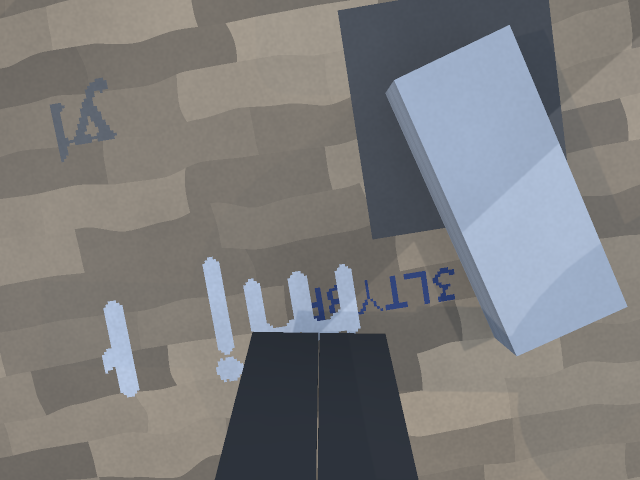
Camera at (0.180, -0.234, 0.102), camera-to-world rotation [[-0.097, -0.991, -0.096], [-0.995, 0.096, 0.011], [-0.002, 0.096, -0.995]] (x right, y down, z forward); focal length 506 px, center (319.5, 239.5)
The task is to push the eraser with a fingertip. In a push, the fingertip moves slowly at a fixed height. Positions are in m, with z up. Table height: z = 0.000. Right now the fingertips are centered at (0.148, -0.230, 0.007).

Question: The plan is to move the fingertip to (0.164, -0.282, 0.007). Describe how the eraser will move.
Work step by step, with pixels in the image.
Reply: The push goes from (318, 357) to (582, 251).
In the image, it goes mostly right.
The center of mass is at (501, 195).
The push's line passes below the center of mass.
Pushing right, below the center of mass, turns it counterclockwise.
Answer: It slides, and turns counterclockwise by about 50° (seen from above).
